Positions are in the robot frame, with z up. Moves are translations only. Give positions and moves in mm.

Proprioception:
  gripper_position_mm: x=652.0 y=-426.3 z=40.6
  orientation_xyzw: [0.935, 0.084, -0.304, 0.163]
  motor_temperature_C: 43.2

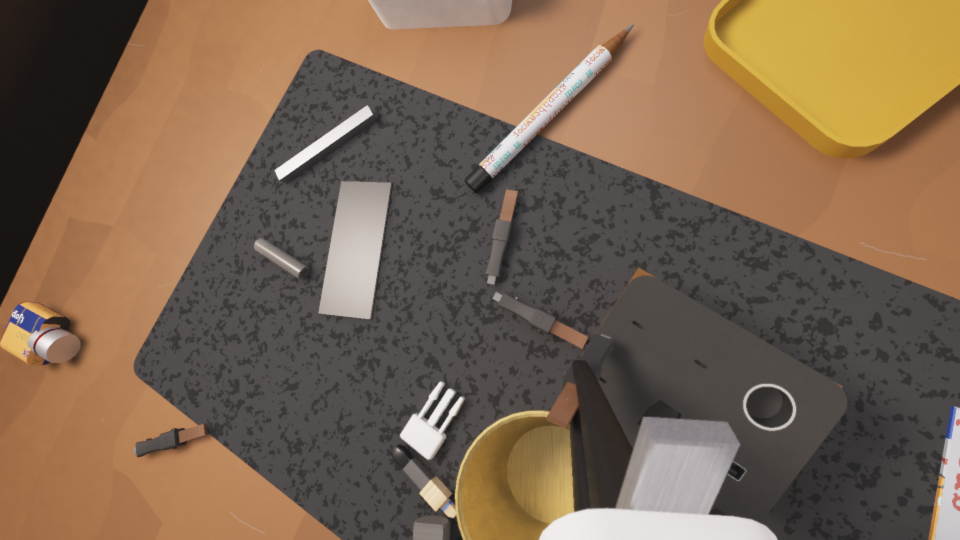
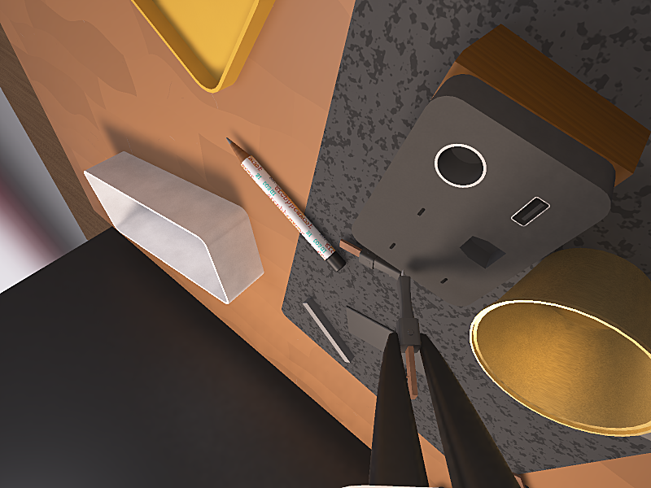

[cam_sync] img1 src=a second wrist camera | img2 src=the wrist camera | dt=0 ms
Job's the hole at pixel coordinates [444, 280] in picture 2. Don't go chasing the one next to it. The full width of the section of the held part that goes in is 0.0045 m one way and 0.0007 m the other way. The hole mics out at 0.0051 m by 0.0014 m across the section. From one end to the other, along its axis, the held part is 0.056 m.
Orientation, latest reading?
[0.935, 0.084, -0.304, 0.163]
